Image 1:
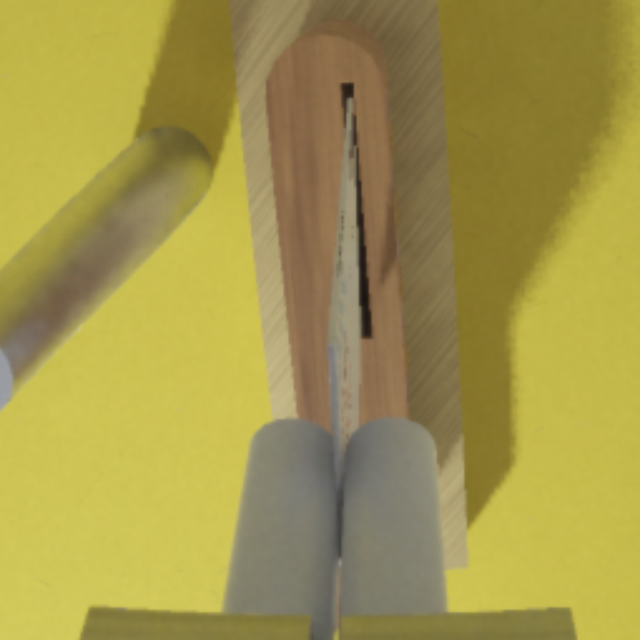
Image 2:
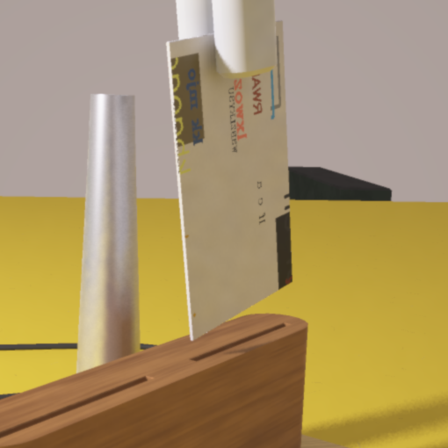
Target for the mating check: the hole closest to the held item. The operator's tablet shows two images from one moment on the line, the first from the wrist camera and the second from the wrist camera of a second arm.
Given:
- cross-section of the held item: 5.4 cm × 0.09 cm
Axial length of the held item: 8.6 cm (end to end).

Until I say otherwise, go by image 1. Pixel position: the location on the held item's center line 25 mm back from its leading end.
(351, 288)
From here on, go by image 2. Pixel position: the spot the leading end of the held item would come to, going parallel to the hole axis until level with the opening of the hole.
(243, 340)
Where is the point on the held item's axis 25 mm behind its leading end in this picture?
(240, 234)
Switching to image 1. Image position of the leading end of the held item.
(354, 226)
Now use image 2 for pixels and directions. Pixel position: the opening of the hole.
(243, 340)
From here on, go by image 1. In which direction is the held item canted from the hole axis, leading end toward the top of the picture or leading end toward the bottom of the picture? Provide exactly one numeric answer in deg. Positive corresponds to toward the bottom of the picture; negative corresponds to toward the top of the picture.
-10
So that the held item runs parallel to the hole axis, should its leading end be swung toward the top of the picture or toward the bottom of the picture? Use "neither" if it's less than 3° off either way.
Down
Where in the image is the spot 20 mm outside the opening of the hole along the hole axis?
(353, 241)
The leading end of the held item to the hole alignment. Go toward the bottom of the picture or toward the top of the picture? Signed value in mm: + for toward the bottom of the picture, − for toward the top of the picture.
0.2
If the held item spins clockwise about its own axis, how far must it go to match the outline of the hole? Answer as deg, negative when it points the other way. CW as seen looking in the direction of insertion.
-3
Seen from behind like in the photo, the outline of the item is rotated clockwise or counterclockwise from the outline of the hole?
clockwise
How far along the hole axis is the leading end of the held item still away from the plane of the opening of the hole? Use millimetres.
10.1 mm
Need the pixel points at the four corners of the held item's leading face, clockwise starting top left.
(348, 104), (353, 104), (360, 335), (356, 335)
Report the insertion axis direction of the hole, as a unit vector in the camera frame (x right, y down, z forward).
[0.01, -0.17, 0.99]
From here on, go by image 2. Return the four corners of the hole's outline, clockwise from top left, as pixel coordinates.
(189, 359), (284, 322), (290, 324), (196, 361)
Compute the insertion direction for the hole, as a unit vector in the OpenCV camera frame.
[-0.03, 0.98, 0.19]
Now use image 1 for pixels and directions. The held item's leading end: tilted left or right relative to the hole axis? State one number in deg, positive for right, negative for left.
-1
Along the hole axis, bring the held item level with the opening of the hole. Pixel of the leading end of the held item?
(356, 213)
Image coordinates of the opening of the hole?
(357, 214)
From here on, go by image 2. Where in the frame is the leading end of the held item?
(245, 309)
